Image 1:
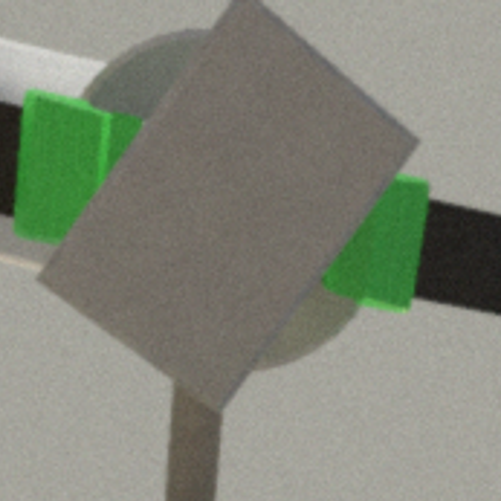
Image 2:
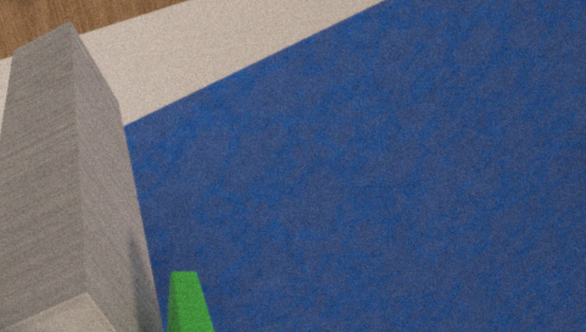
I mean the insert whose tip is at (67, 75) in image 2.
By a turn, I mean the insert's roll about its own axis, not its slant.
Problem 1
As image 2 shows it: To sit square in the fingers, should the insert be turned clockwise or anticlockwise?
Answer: Clockwise
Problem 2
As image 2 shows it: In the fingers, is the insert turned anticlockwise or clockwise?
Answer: Anticlockwise
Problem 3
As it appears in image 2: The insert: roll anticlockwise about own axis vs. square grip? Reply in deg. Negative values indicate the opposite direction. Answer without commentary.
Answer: 28
